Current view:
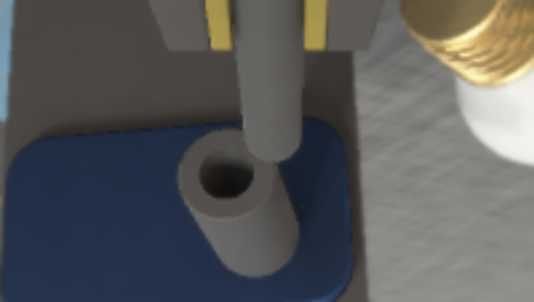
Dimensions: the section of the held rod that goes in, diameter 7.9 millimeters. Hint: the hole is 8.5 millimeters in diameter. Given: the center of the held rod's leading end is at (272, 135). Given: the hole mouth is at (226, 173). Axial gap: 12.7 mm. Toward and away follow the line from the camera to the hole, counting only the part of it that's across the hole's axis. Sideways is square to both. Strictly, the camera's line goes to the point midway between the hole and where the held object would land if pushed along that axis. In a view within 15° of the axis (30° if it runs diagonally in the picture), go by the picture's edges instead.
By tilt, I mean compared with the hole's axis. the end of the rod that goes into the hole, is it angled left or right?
left

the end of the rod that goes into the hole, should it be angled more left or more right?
right

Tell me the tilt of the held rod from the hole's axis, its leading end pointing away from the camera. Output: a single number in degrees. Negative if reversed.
2.8

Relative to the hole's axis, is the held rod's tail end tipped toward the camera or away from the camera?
Toward
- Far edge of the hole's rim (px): (217, 149)
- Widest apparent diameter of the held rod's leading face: 56 px
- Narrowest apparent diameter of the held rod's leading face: 52 px
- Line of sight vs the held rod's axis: 22.4°
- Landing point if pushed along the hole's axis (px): (283, 168)
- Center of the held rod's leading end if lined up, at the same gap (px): (211, 141)
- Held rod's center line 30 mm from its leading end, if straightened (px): (238, 36)
